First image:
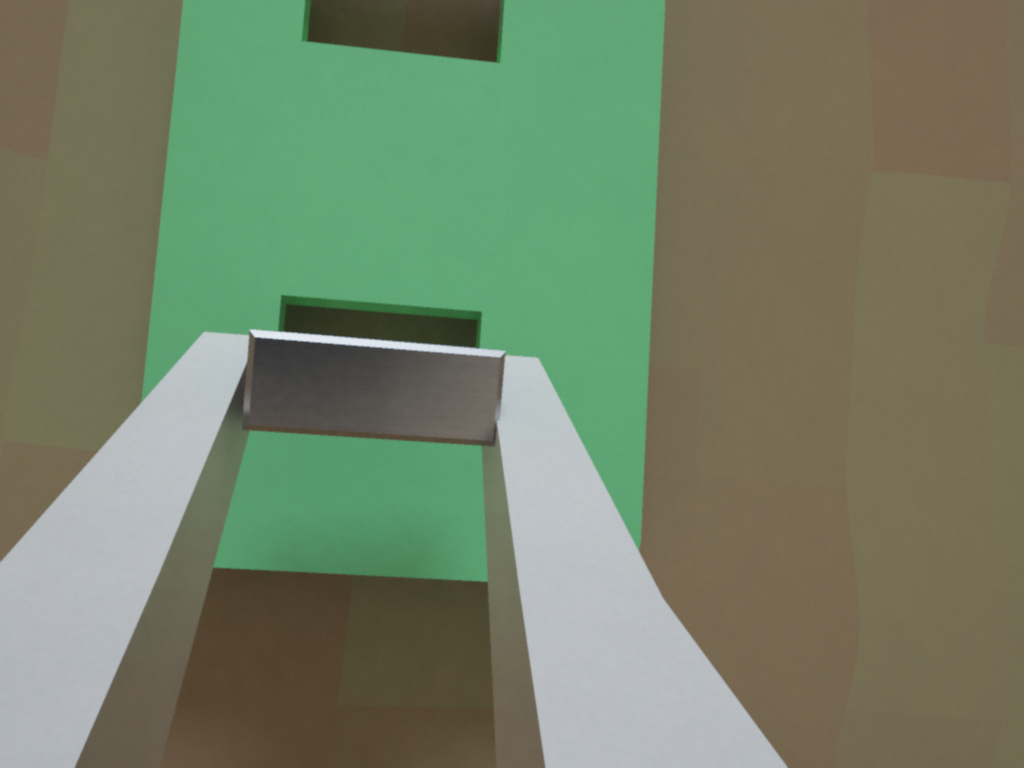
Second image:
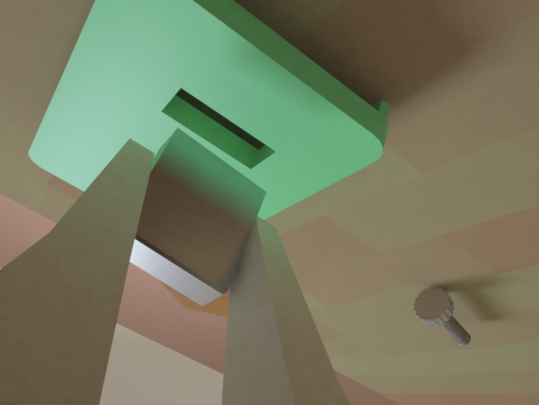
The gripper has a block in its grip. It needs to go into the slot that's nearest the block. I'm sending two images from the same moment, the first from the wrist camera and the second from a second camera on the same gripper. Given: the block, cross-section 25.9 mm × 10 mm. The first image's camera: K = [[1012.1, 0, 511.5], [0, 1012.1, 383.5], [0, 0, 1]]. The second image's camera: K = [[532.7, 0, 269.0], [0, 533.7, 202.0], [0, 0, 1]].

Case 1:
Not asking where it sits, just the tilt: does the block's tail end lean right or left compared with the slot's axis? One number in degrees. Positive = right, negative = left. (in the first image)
4
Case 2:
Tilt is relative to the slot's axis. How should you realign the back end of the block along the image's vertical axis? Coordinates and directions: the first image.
Tilt it up
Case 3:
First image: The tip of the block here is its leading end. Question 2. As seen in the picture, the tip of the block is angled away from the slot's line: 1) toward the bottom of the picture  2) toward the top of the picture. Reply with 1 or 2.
2
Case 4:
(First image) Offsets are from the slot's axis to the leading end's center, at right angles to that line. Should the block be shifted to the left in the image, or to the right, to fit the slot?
It should be shifted to the right.
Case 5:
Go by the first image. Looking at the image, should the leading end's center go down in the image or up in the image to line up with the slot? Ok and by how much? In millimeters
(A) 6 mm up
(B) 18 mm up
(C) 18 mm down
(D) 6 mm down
A
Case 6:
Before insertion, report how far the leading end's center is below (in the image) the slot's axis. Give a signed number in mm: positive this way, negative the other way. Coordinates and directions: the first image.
6
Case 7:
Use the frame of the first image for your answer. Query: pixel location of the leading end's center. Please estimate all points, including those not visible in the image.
[364, 377]
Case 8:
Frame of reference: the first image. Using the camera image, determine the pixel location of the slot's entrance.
[379, 348]
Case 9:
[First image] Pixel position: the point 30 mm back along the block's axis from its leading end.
[376, 389]
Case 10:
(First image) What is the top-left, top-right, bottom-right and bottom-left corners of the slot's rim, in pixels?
[281, 294], [482, 311], [476, 400], [273, 386]
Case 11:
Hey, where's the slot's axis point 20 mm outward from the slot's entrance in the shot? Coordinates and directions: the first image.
[378, 325]
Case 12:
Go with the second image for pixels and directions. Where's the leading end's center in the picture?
[213, 168]
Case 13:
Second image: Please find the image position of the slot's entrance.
[218, 131]
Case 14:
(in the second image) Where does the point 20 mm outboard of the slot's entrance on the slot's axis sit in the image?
[190, 192]
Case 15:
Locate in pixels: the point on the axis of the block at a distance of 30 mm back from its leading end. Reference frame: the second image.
[164, 268]
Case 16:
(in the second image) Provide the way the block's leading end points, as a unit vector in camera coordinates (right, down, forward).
[0.27, -0.72, 0.64]
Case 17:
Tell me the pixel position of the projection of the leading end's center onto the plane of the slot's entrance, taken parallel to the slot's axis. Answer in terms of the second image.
[233, 124]
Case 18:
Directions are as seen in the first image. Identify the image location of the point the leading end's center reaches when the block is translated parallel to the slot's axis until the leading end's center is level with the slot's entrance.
[366, 388]
